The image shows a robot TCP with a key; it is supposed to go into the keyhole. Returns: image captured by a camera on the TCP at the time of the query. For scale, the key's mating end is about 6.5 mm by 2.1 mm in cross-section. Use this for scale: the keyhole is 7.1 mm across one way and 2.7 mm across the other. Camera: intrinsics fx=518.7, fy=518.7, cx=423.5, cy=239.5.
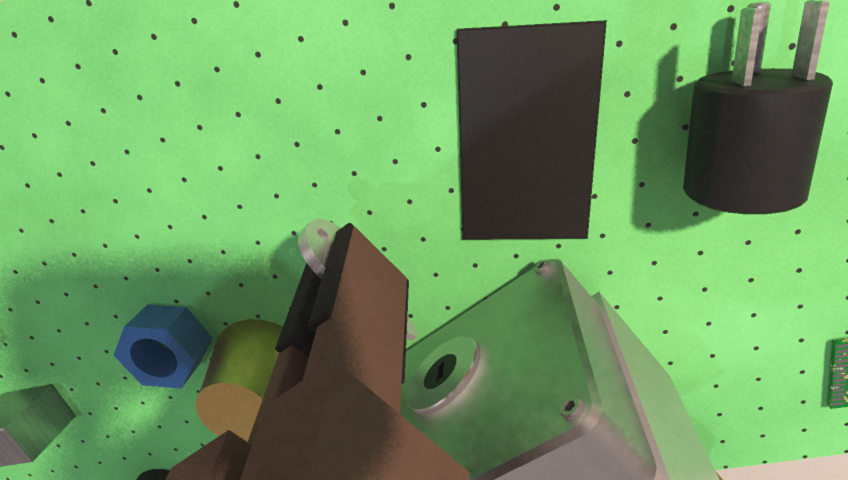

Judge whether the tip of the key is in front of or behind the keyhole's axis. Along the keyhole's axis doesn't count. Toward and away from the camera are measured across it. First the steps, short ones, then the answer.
Tip at (415,336), keyhole at (440,371)
Gap along the axis ≈ 15.6 mm
Pushed straight in, it lands at (452,373)
Its miss has a component of 11.1 px toward the viewer
Scale that way ≈ 1.68 px/mm
Offset = 11.1 / 1.68 = 6.6 mm
=> In front
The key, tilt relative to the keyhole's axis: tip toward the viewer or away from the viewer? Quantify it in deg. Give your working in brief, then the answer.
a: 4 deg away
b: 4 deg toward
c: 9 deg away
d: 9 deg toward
If it were straight, the key would be seen about 67° from end-on
It's seen about 76° from end-on
Its rear end leans 76 - 67 = 9° away from the viewer, so its tip points toward the viewer
=> d
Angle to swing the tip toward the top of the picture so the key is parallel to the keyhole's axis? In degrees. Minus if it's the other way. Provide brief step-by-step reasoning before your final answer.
Tip at (415,336)
30 mm back along its center line: (336,256)
If it were straight, that would be at (336,259)
The difference has a component of 3.1 px toward the top of the picture
At about 3.94 px/mm, that's 3.1 / 3.94 = 0.8 mm
Its rear end leans asin(0.8 / 30) = 2° that way, so its tip points toward the bottom of the picture
=> +2
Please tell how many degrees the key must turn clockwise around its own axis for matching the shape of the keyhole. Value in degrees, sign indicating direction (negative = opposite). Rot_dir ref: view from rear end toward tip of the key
+2
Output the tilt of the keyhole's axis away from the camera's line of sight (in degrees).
63
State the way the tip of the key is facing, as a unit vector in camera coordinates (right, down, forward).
[0.68, 0.73, 0.13]
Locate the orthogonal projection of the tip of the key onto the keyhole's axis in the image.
(403,335)
